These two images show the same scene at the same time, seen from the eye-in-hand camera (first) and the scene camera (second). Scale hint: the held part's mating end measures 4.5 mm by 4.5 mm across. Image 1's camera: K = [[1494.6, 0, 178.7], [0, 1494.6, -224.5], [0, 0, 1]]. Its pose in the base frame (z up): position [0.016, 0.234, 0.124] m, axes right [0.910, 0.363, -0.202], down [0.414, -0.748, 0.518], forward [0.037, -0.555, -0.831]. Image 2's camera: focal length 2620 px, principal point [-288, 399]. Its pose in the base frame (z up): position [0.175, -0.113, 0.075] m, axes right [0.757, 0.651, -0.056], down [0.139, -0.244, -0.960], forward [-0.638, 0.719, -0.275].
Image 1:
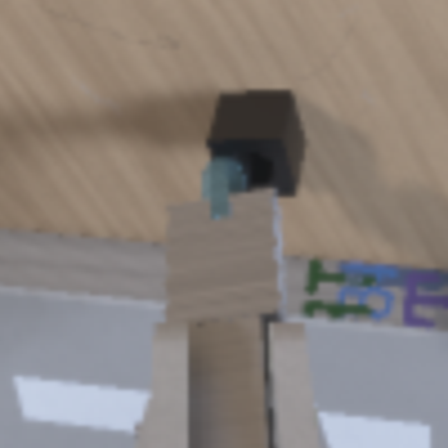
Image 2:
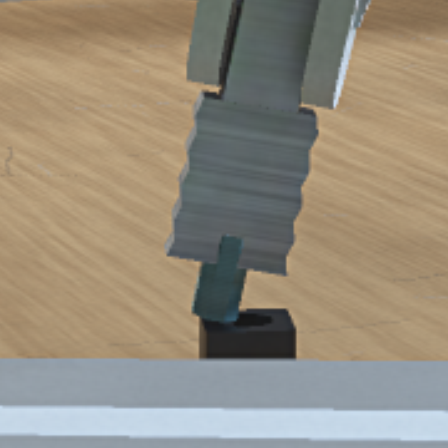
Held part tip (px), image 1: [222, 172]
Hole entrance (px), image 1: [252, 168]
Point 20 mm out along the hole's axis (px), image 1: [219, 316]
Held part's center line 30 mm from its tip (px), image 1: [229, 406]
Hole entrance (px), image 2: [246, 320]
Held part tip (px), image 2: [213, 315]
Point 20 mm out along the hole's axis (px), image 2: [246, 122]
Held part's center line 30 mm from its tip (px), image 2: [276, 19]
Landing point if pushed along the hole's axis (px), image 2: [213, 321]
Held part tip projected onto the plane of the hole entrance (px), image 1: [223, 168]

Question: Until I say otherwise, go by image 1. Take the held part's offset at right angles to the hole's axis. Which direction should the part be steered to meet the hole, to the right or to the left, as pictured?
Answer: It should be steered to the right.

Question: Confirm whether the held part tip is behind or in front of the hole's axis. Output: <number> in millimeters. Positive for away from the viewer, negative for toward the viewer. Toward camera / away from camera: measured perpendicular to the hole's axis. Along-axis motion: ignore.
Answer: +1.2

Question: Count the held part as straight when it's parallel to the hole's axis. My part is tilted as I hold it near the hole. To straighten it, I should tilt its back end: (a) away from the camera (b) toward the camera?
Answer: a
